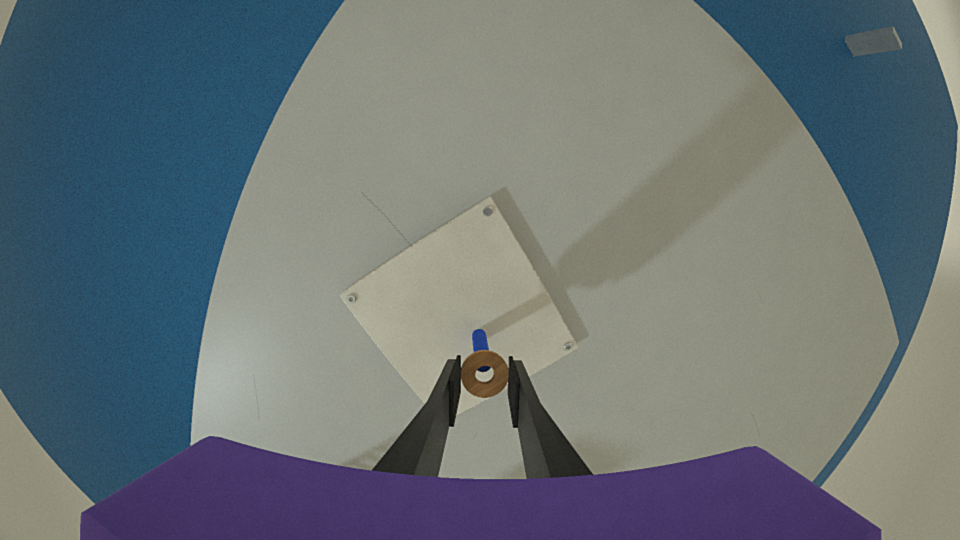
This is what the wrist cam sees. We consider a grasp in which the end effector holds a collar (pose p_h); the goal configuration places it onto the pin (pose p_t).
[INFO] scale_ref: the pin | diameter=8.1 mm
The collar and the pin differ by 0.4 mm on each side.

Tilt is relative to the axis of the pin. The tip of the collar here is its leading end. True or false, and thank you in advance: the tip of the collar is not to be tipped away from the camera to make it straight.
True

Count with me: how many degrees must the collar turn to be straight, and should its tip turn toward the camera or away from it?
17 degrees, toward the camera.

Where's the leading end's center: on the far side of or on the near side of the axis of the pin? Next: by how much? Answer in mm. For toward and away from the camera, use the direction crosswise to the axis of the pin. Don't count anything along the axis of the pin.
Far side, 2 mm

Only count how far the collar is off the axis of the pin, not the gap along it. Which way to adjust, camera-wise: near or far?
Near.

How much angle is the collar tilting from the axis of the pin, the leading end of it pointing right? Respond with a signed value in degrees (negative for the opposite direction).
-3

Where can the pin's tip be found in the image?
[483, 365]

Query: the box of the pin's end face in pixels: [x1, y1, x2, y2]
[474, 357, 491, 372]

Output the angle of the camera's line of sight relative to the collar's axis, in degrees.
15°

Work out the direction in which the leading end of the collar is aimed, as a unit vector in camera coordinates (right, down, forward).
[-0.08, 0.05, 1.00]

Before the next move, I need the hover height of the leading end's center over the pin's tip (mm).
3 mm

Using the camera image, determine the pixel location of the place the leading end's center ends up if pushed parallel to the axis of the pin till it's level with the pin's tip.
[483, 369]

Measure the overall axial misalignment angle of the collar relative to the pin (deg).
17°
